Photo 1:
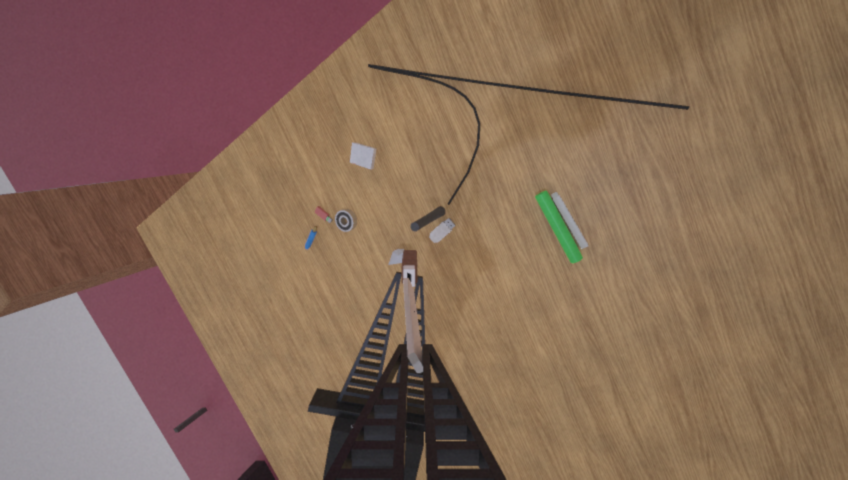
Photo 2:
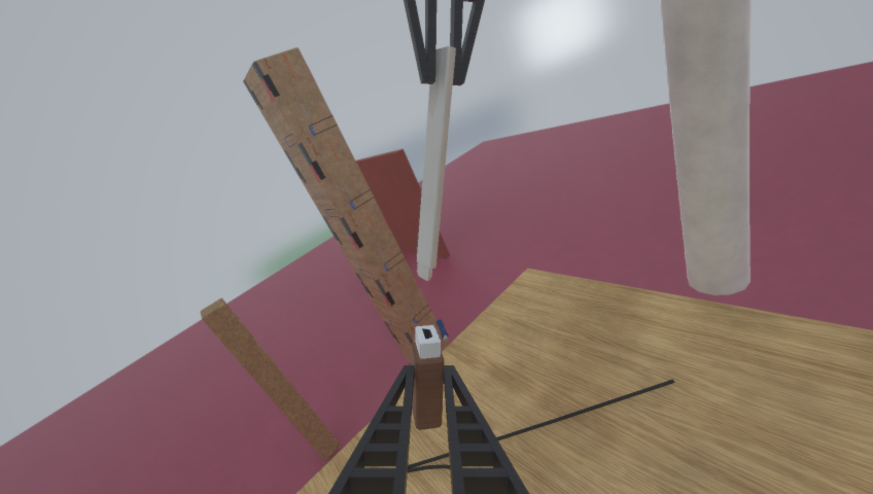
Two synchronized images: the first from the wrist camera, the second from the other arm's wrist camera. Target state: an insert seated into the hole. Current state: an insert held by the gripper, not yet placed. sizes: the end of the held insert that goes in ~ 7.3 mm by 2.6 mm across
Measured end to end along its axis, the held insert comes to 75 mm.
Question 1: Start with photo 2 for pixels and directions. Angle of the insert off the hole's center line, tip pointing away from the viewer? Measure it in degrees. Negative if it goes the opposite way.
0.0
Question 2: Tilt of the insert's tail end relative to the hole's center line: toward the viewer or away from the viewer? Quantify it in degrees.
0.0°
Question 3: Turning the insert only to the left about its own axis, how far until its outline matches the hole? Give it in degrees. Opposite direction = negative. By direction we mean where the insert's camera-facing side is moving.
25.6
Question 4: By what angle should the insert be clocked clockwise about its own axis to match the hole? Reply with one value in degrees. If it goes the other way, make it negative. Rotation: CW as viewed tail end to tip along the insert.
25.6
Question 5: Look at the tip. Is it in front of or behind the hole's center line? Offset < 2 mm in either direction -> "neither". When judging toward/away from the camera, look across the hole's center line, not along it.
behind
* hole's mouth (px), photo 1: (409, 278)
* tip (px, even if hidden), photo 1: (408, 281)
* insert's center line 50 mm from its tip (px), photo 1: (412, 326)
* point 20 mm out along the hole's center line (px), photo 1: (408, 291)
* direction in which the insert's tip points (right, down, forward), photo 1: [-0.06, -0.29, 0.95]
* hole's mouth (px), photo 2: (427, 333)
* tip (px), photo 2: (424, 278)
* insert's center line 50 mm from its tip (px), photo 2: (436, 136)
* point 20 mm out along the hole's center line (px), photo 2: (428, 283)
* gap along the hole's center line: 0.020 m
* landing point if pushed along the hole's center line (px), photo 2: (424, 325)
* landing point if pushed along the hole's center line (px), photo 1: (408, 269)
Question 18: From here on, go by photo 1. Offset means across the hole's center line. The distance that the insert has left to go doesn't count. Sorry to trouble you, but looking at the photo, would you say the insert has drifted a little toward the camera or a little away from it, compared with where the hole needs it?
toward
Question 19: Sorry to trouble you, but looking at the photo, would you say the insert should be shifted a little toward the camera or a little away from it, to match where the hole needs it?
away
